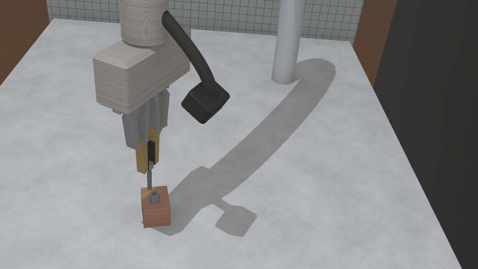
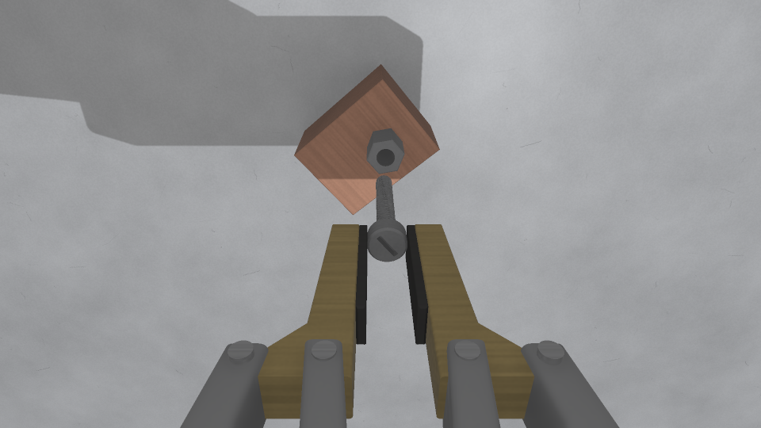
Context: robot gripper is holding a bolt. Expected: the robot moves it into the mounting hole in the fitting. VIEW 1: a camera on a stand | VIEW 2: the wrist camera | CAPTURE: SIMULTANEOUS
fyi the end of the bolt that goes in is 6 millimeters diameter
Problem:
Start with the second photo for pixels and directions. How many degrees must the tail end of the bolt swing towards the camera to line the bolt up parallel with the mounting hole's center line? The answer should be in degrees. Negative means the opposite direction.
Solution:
0.0

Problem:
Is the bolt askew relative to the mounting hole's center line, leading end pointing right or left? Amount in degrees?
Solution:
0.0 deg

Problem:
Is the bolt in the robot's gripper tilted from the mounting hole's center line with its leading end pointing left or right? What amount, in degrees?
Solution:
0.0 deg

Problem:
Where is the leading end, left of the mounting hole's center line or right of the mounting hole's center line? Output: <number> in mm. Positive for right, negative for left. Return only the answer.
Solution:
-1.2

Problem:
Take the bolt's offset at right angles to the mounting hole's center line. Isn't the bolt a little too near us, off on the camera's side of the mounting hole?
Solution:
No

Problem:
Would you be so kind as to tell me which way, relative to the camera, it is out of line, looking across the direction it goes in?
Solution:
Away from the camera
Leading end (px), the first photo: (149, 189)
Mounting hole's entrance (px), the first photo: (154, 193)
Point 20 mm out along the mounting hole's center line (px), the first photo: (154, 182)
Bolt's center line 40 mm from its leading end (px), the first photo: (149, 165)
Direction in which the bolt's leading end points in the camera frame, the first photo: [-0.09, 0.82, 0.57]
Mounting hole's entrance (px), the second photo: (385, 157)
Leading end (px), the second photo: (383, 182)
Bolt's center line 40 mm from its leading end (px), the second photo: (387, 240)
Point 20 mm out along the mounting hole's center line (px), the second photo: (387, 180)
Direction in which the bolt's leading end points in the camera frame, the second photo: [0.00, -0.48, 0.88]
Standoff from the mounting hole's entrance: 4.0 mm
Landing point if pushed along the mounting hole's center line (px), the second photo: (383, 177)
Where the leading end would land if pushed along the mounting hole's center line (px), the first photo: (149, 191)
